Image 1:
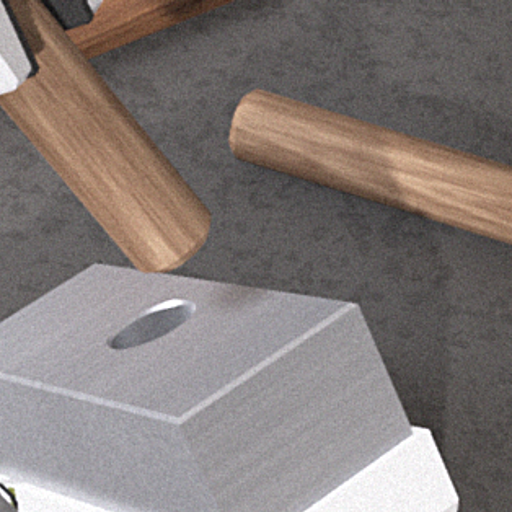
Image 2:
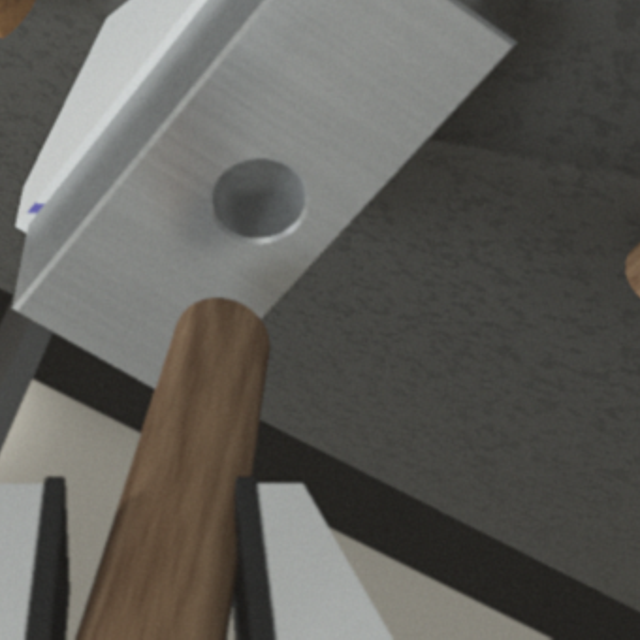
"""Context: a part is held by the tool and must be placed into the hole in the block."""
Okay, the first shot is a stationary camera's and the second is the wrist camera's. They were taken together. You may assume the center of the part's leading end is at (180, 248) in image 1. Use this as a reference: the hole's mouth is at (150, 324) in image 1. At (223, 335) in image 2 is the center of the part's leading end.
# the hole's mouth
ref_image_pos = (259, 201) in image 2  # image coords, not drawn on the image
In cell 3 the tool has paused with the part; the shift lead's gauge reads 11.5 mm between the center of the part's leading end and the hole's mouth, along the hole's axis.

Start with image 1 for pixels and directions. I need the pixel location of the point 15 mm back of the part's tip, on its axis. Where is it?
(112, 165)
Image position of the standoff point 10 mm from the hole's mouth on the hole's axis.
(121, 262)
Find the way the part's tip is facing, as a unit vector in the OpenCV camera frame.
[0.56, 0.68, 0.47]
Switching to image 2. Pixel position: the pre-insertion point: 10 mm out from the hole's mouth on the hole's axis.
(267, 247)
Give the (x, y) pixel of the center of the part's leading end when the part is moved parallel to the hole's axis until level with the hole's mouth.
(217, 277)
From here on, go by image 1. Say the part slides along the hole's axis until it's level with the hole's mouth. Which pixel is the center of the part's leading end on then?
(214, 322)
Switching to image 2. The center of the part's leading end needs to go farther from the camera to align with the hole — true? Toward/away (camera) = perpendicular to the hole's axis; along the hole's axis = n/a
no
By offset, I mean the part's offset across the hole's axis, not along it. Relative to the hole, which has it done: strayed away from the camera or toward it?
away
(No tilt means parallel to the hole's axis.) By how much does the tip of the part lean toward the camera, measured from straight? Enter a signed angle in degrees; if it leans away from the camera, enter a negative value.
-11°
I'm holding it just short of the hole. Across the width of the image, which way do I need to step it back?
To the right.
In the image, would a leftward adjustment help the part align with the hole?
No
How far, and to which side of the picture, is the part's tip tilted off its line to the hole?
10° to the right
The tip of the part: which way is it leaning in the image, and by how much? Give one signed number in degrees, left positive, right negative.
-10°
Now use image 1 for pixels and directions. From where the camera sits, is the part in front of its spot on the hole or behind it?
in front
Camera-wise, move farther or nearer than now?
Farther
